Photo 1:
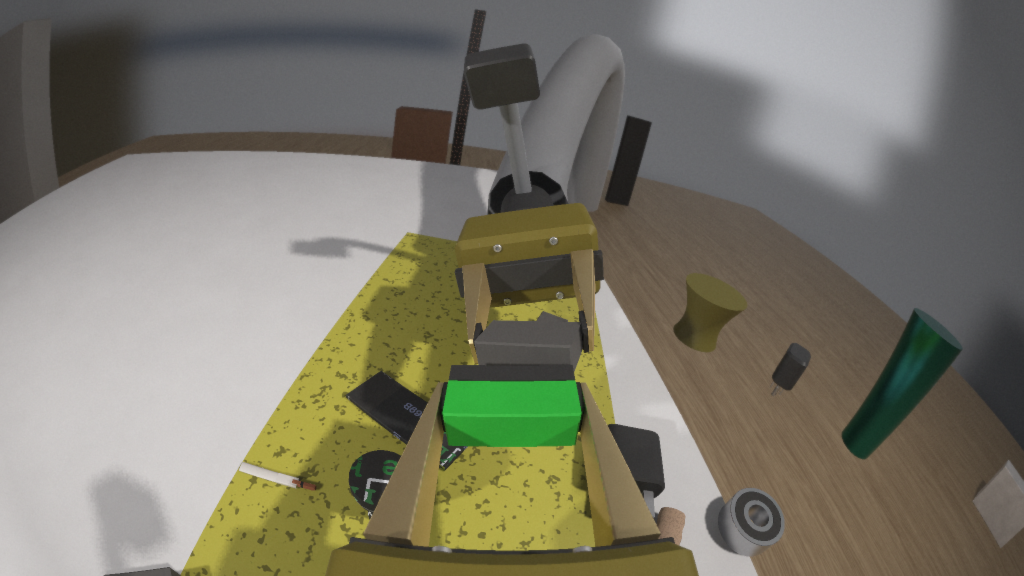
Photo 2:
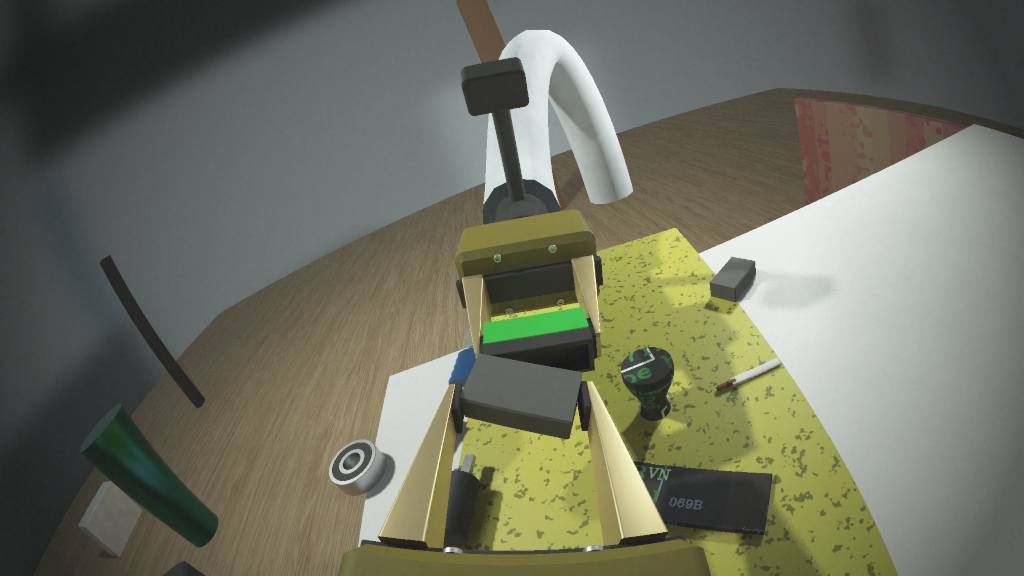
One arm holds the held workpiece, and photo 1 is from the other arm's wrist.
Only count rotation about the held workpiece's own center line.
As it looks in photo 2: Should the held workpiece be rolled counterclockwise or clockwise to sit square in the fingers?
clockwise

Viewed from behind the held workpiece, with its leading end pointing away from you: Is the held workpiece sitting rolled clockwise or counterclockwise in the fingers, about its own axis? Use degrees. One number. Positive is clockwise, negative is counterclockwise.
-2
